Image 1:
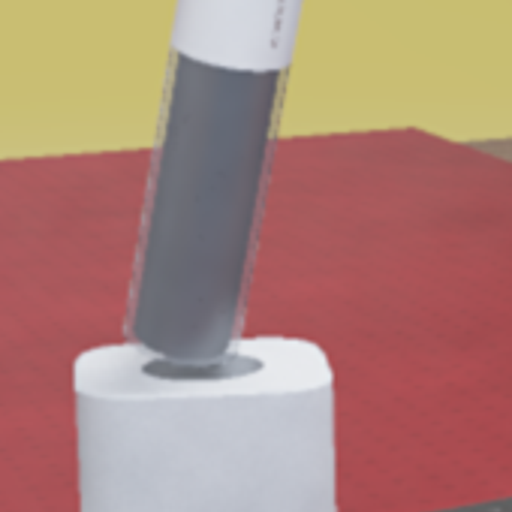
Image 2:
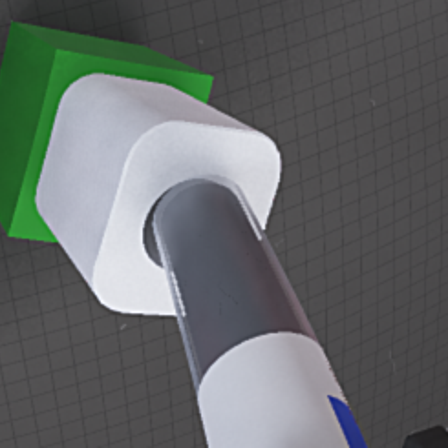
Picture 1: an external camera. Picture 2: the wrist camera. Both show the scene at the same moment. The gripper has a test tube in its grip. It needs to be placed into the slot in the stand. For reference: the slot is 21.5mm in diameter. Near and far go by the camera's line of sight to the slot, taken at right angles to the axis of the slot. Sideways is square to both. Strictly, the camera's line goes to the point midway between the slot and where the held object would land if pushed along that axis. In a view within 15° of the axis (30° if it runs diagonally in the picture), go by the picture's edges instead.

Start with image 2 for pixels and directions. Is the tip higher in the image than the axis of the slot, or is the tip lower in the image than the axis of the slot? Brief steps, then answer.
Tip at (200, 215), slot at (189, 226)
Gap along the axis ≈ 4.0 mm
Pushed straight in, it lands at (192, 208)
Its miss has a component of 15.1 px toward the top of the picture
Scale that way ≈ 4.8 px/mm
Offset = 15.1 / 4.8 = 3.1 mm
Final answer: Higher
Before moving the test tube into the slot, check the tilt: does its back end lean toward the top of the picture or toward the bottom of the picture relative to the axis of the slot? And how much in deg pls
14° down
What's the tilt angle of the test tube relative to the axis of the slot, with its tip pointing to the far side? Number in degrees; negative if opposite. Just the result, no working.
4
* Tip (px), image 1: (179, 345)
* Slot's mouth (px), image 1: (202, 366)
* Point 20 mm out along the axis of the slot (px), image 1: (198, 253)
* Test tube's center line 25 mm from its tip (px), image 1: (203, 212)
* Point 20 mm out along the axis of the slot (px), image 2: (230, 262)
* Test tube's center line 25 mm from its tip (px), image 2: (225, 281)
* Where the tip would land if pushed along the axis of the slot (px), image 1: (180, 368)
